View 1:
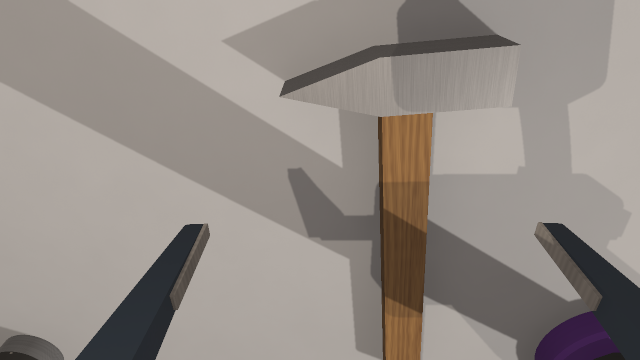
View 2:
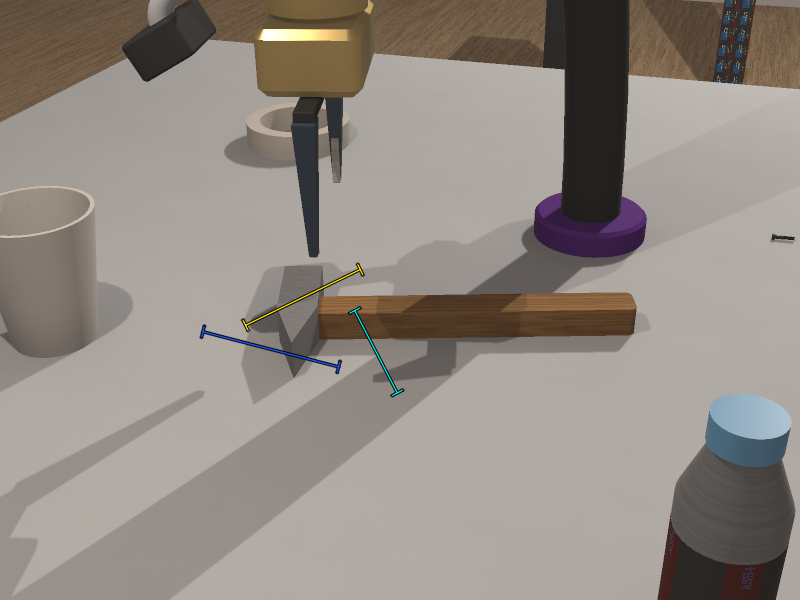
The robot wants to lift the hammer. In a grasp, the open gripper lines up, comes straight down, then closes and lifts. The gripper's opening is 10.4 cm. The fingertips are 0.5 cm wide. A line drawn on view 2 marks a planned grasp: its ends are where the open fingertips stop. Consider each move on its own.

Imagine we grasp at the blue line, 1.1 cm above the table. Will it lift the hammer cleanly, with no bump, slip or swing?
No

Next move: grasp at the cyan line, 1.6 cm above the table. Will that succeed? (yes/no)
no
